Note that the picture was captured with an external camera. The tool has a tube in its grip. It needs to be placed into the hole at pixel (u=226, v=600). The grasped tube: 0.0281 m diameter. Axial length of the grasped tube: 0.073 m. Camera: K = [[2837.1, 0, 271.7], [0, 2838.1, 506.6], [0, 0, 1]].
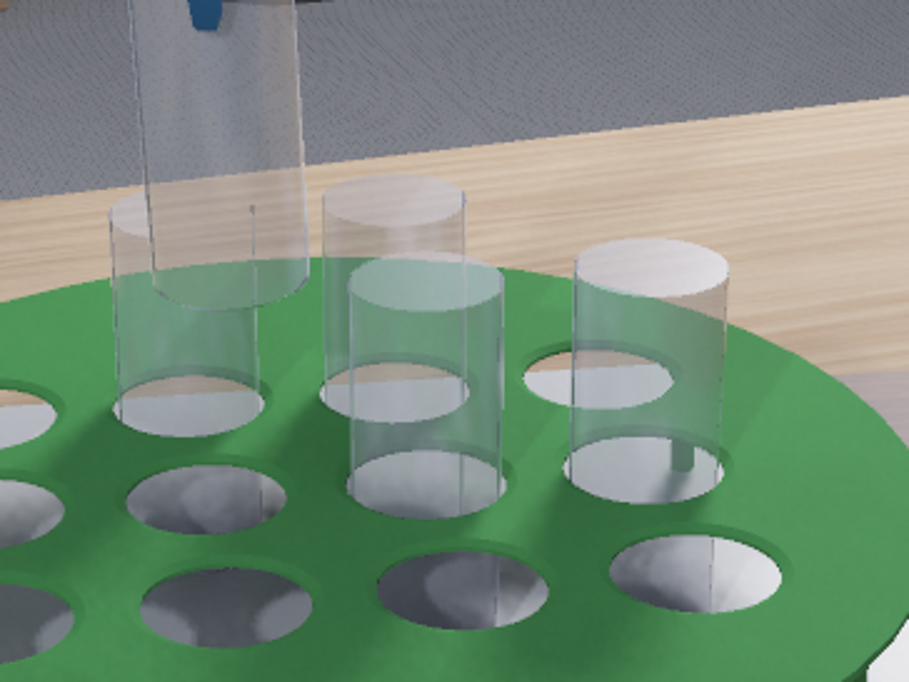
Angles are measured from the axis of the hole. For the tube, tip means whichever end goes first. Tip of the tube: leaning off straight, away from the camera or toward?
Away
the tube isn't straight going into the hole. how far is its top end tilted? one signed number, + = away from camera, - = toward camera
-2°
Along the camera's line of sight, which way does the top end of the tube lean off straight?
Toward the camera
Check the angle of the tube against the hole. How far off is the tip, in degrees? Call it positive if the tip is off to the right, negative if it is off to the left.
+2°
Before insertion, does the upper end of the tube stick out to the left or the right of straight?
left
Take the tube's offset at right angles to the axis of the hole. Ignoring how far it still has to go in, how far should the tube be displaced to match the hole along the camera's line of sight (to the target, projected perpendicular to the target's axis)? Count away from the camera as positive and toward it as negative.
-37.3 mm
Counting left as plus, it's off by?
-2.9 mm
